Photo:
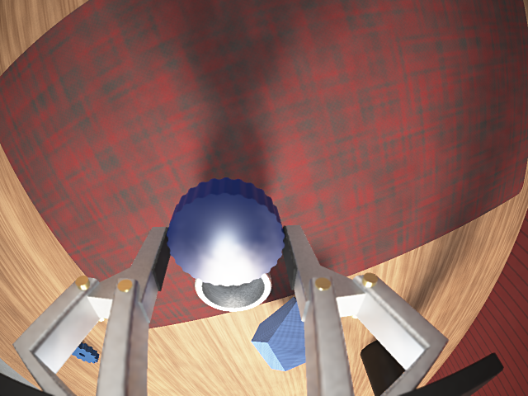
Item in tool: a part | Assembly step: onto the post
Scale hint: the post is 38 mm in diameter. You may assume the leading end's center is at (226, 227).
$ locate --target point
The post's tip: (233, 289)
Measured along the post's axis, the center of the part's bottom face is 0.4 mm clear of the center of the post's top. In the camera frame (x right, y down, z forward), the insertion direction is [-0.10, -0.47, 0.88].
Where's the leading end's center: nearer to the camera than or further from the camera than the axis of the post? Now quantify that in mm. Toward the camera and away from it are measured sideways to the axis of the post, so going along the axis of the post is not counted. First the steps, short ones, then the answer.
Leading end at (226, 227), post at (233, 289)
Gap along the axis ≈ 0.4 mm
Pushed straight on, it lands at (226, 226)
Its miss has a component of 62.0 px nearer to the camera
Scale that way ≈ 1.66 px/mm
Offset = 62.0 / 1.66 = 37.3 mm
Answer: 37.3 mm nearer
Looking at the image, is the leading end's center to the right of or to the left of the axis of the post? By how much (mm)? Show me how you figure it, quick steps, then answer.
Leading end at (226, 227), post at (233, 289)
Gap along the axis ≈ 0.4 mm
Pushed straight on, it lands at (226, 226)
Its miss has a component of 7.5 px to the left
Scale that way ≈ 2.25 px/mm
Offset = 7.5 / 2.25 = 3.3 mm
Answer: 3.3 mm left
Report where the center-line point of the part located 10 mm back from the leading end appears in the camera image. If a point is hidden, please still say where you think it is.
(225, 242)
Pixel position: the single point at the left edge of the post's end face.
(196, 288)
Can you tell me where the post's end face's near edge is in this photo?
(233, 261)
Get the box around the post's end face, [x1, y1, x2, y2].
[196, 261, 270, 311]
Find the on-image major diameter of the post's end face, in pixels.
74
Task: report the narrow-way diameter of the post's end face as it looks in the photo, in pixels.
49
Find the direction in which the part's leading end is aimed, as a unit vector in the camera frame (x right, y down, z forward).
[-0.09, -0.48, 0.87]
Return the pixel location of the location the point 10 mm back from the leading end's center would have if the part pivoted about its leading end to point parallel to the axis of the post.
(225, 242)
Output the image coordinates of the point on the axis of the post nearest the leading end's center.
(233, 289)
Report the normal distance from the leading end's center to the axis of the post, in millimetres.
37.4
